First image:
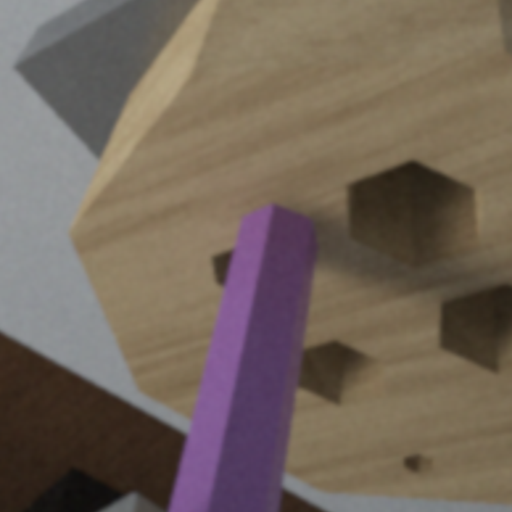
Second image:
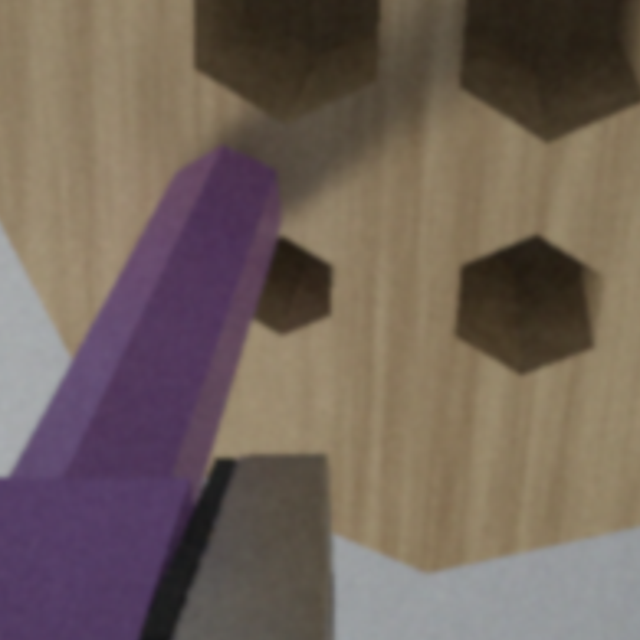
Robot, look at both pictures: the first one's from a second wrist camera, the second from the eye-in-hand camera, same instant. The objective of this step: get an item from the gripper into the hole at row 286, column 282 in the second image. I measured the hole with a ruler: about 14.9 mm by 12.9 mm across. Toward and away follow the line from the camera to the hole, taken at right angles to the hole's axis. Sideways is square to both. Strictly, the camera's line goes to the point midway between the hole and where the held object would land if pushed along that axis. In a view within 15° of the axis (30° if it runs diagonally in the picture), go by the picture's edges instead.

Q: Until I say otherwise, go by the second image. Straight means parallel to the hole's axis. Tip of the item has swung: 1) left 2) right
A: 1
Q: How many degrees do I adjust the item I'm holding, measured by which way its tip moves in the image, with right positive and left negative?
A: 2°
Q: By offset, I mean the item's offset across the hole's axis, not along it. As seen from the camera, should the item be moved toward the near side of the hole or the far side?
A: far
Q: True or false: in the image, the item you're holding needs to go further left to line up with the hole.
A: False
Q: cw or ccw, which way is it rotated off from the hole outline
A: ccw
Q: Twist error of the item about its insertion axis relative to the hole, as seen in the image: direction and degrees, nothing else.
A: counterclockwise 5°
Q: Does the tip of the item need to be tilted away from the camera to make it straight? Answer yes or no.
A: yes
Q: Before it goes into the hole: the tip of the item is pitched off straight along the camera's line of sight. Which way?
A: Toward the lens
